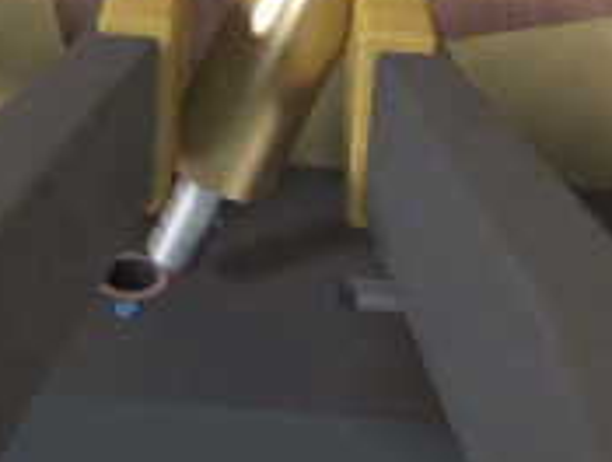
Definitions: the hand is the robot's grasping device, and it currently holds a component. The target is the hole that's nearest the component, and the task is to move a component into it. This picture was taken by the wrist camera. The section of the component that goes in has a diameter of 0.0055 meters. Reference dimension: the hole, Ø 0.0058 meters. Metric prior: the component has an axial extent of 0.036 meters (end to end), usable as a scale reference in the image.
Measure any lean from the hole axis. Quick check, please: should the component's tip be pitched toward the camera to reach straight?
No

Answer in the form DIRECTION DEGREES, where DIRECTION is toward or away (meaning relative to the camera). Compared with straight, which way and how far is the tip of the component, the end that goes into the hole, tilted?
toward 11

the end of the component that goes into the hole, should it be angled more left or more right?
right

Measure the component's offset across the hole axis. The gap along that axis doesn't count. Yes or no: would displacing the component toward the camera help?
No

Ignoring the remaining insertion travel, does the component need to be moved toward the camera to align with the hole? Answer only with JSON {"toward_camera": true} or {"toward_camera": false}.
{"toward_camera": false}

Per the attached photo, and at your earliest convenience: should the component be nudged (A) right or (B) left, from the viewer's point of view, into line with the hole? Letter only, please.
B
